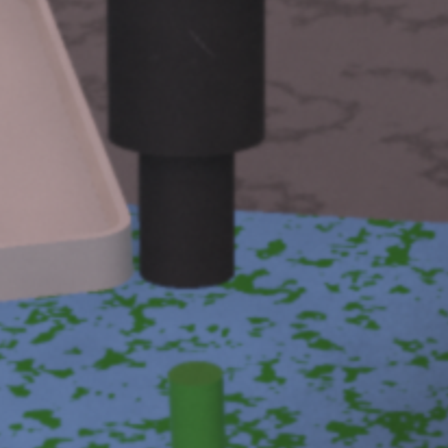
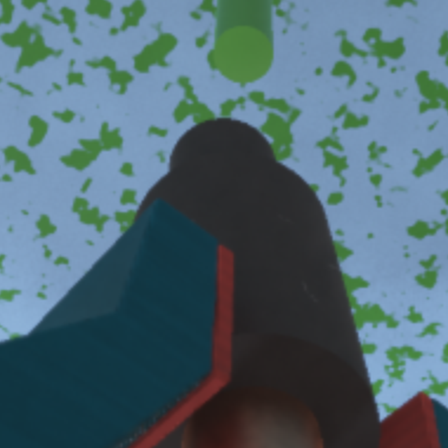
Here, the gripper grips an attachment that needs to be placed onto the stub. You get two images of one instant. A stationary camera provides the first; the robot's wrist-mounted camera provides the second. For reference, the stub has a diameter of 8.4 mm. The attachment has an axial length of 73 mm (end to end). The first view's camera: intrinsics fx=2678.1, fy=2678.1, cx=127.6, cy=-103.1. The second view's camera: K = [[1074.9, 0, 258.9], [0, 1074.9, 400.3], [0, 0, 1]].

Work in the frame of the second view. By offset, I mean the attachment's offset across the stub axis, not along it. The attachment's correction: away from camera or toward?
Toward the camera.
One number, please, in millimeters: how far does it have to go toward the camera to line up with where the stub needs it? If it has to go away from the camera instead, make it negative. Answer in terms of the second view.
+7 mm
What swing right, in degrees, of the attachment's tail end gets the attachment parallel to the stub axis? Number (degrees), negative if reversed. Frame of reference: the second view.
-4
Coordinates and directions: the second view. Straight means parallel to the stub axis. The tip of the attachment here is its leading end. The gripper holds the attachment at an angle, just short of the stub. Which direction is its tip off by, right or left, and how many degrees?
Left, 4 degrees
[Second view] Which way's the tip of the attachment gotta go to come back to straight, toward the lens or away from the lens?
Toward
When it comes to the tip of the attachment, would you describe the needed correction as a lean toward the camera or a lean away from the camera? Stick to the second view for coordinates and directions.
Toward
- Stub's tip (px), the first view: x=195, y=373
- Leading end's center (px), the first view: x=187, y=274
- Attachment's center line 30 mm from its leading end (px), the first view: x=186, y=73
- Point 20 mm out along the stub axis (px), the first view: x=189, y=250
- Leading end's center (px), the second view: x=222, y=168
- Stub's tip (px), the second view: x=243, y=55
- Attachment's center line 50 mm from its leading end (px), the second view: x=246, y=396
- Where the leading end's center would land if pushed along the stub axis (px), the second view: x=226, y=99
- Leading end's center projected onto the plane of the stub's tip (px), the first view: x=192, y=395
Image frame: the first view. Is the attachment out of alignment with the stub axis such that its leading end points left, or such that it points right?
Left
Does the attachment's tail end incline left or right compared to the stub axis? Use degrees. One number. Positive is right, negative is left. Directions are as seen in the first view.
2
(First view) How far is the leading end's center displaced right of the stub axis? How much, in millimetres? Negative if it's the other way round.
-1
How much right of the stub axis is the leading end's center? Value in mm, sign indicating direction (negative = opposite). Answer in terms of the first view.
-1
